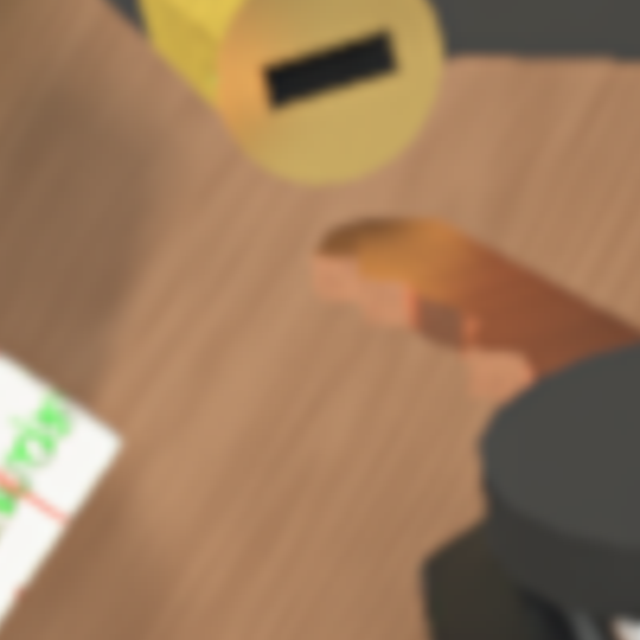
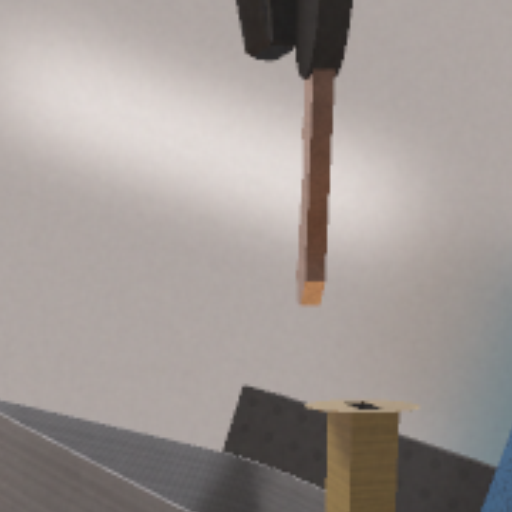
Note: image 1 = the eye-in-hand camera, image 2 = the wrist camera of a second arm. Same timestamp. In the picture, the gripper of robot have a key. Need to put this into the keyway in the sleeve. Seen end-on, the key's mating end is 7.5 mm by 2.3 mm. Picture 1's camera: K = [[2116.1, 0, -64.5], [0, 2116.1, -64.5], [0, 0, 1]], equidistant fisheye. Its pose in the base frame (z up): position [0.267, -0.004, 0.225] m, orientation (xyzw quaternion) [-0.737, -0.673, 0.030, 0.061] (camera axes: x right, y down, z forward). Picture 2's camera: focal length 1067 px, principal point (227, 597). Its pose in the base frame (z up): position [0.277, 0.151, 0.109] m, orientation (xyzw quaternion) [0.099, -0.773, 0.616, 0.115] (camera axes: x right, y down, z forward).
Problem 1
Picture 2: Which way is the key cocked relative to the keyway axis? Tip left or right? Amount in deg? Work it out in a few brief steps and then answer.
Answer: Tip at (308, 303)
20 mm back along its center line: (316, 116)
If it were straight, that would be at (312, 117)
The difference has a component of 5.2 px right
At about 9.1 px/mm, that's 5.2 / 9.1 = 0.6 mm
Its back end leans asin(0.6 / 20) = 2° that way, so its tip points left
So: Left, 2°
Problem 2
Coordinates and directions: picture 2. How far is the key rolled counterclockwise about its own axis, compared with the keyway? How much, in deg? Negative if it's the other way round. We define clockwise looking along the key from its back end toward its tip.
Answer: -5
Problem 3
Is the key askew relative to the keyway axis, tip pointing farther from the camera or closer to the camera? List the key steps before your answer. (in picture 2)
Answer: If it were straight, the key would be seen about 89° from end-on
It's seen about 81° from end-on
Its back end leans 89 - 81 = 8° closer to the camera, so its tip points farther from the camera
So: Farther
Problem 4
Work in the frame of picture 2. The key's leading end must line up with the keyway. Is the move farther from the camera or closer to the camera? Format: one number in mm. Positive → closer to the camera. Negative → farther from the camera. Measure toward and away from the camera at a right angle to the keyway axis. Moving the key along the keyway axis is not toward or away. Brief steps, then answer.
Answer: Picture 2: tip at (308, 303), keyway at (362, 406)
Picture 1: tip at (350, 243), keyway at (330, 69)
Let g be the gap along the axis, d the offset away from picture 2's camera, and s the offset to the right in picture 2
s ≈ -6.5 mm
In picture 2 it looks 11.7 mm out along the axis: 0.99 g + 0.11 d = 11.7
In picture 1 it looks 6.3 mm out along the axis: 0.38 g - 0.75 d - 0.55 s = 6.3
Solving: g = 11.6 mm, d = 2.2 mm
So: 2.2
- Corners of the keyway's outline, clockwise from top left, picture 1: (258, 65), (390, 26), (400, 72), (269, 112)
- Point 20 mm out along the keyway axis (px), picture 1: (457, 164)
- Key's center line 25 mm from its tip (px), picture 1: (609, 400)
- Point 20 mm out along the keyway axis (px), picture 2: (368, 225)
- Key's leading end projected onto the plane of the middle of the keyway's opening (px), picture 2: (307, 403)
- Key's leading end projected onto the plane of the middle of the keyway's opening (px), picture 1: (287, 181)
